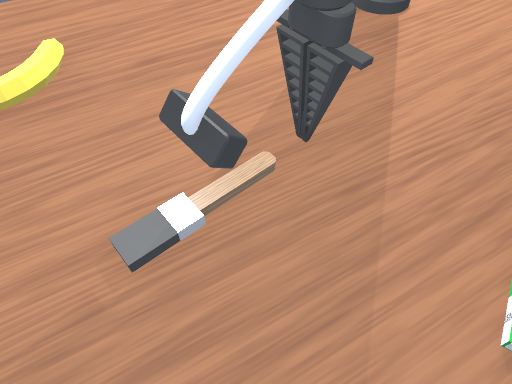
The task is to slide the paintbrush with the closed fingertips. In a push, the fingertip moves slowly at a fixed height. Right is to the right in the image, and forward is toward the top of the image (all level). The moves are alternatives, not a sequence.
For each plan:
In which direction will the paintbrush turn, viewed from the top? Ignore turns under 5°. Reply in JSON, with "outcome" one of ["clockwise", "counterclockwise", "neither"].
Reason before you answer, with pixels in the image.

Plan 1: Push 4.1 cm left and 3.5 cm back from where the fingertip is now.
Center of mass: (194, 207)
Path: (302, 137) to (261, 163)
The line of the push goes through the center of mass.
That leaves almost no lever to turn it.
Answer: {"outcome": "neither"}

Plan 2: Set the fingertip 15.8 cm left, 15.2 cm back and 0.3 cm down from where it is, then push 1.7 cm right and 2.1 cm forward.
Center of mass: (194, 207)
Path: (110, 280) to (138, 255)
Looking along the push, its line passes 0.2 cm left of the center of mass.
That leaves almost no lever to turn it.
Answer: {"outcome": "neither"}
